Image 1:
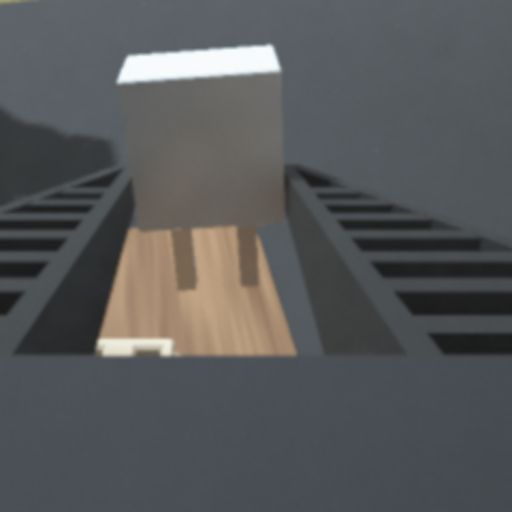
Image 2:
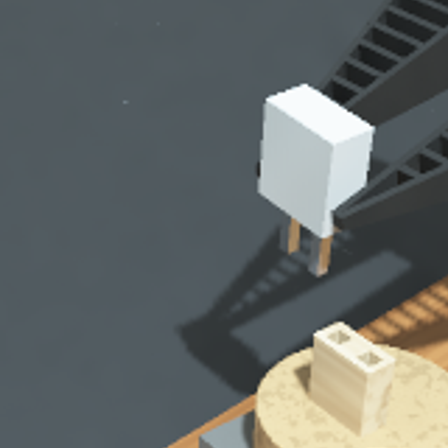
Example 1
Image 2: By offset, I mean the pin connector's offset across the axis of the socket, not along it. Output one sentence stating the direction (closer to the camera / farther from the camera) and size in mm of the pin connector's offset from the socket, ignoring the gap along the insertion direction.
The pin connector is 12.7 mm farther from the camera.

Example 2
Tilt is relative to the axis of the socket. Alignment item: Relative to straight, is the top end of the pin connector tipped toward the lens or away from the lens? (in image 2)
The top end is tipped 5° toward the lens.

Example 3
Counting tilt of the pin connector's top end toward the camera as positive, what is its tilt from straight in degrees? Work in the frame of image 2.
5°

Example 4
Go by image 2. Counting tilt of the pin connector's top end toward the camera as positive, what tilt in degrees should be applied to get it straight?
-5°

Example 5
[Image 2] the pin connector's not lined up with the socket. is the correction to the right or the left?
to the right
